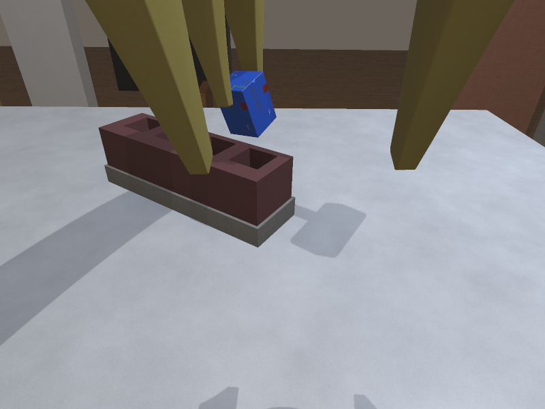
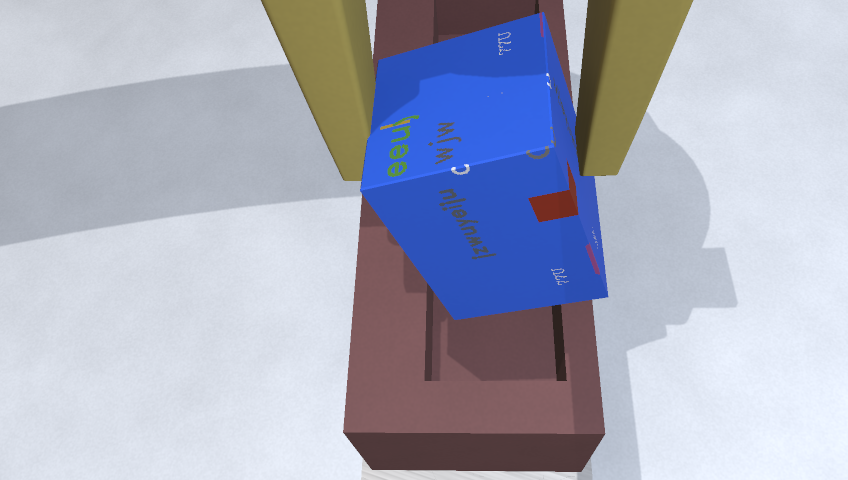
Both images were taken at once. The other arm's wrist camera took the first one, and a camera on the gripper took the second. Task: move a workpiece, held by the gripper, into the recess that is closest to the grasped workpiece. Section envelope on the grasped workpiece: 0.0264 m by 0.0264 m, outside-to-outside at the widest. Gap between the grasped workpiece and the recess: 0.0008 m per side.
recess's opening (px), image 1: (253, 158)
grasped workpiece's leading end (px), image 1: (253, 125)
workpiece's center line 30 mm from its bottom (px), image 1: (241, 90)
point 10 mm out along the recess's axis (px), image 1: (253, 146)
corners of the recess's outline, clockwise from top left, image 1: (228, 159), (249, 147), (278, 156), (257, 169)
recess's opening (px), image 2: (493, 315)
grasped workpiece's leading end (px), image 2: (526, 245)
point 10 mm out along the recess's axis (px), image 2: (493, 295)
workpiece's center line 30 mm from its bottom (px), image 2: (472, 133)
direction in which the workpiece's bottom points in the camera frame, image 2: [0.37, 0.55, 0.74]
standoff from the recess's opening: 2.39 cm
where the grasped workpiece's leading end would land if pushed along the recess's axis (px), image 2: (521, 299)
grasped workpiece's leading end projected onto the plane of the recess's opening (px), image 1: (254, 154)
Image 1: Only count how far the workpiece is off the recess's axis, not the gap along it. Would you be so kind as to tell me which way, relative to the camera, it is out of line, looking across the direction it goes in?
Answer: Away from the camera
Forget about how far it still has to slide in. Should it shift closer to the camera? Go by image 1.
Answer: Yes
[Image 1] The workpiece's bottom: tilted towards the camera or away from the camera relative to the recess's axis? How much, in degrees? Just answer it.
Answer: away, 10 degrees
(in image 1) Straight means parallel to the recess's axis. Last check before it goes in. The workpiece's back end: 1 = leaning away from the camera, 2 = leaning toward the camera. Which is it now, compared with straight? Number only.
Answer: 2
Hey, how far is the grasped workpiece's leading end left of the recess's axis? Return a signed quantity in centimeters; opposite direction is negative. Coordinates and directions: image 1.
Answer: -0.06
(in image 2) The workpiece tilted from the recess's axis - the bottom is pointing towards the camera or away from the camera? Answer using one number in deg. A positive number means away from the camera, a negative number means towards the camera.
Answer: -6
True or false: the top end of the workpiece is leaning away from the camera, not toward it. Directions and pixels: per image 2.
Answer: True
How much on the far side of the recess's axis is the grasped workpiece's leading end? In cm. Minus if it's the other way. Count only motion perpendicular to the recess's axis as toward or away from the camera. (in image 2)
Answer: 0.40
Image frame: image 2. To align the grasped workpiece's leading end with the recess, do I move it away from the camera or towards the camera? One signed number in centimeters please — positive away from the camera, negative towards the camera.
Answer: -0.40
